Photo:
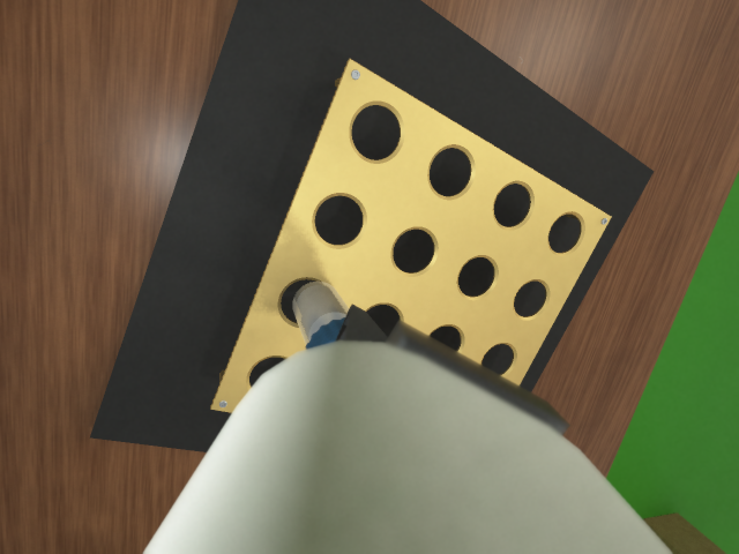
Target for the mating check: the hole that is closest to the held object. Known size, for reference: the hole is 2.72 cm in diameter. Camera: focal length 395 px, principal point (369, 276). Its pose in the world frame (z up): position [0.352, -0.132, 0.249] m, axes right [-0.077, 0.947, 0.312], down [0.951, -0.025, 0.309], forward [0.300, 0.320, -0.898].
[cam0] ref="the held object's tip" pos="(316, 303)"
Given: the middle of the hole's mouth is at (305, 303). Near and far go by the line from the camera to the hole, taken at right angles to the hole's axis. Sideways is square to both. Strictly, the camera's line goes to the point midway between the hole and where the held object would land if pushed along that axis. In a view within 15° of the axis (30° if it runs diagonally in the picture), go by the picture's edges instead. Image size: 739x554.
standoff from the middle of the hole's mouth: 3.1 mm
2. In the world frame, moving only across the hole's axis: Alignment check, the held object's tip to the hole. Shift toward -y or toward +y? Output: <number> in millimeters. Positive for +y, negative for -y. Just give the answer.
-5.3
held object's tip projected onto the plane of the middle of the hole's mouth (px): (315, 301)
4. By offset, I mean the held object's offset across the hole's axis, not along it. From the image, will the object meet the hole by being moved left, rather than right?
Yes
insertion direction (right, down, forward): [-0.31, -0.31, 0.90]
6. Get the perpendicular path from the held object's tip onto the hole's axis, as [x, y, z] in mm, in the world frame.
[1.0, -5.3, 0.0]
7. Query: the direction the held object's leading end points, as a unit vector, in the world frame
[0.01, 0.00, -1.00]
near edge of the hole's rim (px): (295, 282)
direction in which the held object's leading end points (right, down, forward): [-0.31, -0.30, 0.90]
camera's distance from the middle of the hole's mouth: 22.5 cm
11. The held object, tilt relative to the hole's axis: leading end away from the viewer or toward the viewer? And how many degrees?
away, 1°
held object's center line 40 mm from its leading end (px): (332, 333)
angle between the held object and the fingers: 19°
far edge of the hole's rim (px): (315, 322)
